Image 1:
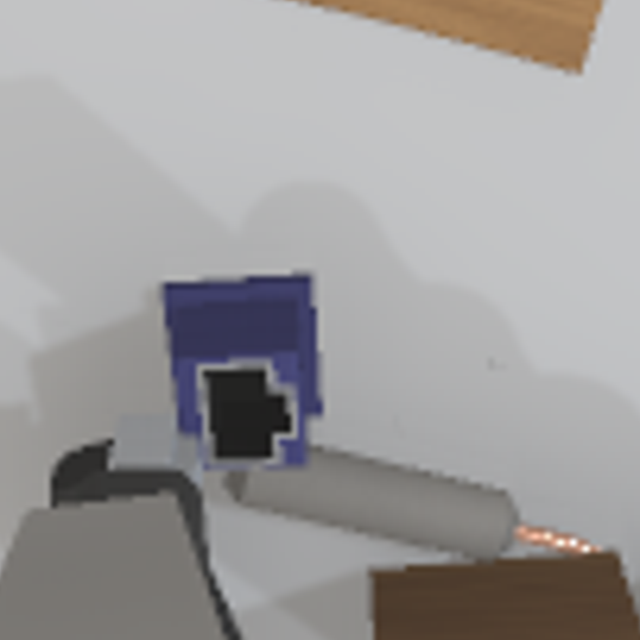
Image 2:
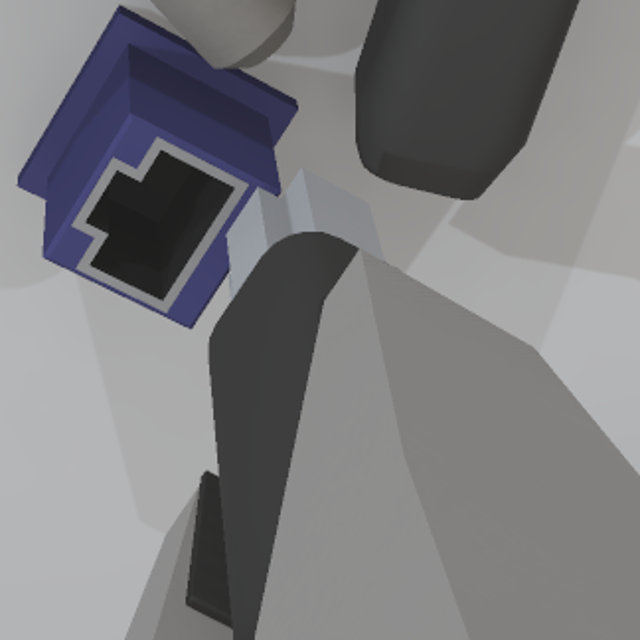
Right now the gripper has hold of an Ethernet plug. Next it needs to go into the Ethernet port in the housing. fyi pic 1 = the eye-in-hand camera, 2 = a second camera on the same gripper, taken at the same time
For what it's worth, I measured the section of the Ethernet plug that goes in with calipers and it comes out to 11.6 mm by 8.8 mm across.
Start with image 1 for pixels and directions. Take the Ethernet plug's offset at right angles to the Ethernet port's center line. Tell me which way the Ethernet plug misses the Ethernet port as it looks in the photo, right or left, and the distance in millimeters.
Left, 9 millimeters

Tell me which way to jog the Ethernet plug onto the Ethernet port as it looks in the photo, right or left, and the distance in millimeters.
Right, 9 millimeters

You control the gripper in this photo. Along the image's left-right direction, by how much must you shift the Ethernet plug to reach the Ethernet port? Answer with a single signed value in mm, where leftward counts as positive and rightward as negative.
-9 mm

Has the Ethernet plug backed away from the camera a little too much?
Yes

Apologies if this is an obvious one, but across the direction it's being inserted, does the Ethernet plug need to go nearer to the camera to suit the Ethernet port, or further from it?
nearer

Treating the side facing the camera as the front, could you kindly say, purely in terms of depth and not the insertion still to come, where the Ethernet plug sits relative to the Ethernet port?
Behind it
